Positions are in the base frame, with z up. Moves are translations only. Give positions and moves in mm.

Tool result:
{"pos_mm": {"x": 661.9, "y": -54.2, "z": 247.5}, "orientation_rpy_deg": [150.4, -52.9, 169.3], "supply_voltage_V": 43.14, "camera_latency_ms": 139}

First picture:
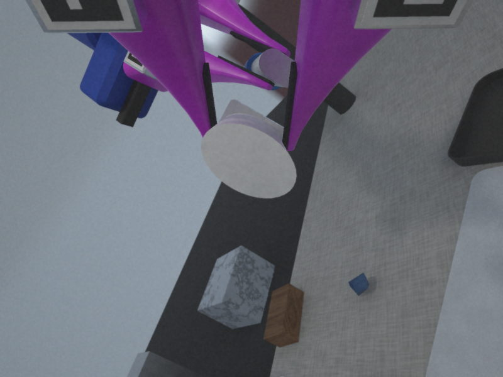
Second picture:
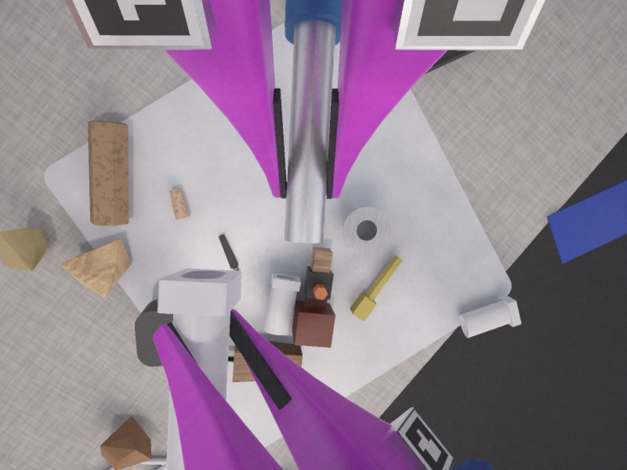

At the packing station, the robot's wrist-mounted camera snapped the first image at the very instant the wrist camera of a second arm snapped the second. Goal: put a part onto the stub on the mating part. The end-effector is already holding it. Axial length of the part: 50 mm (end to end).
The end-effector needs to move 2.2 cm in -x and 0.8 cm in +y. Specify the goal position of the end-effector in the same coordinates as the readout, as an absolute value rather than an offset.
{"x": 639.9, "y": -46.2, "z": 247.5}
